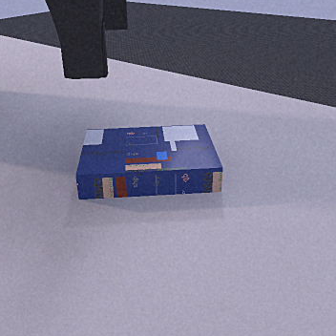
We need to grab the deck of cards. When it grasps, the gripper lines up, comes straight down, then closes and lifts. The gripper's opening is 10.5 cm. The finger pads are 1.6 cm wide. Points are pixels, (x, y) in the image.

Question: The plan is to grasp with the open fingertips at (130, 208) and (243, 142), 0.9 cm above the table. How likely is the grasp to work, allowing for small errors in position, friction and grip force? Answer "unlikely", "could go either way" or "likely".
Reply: unlikely
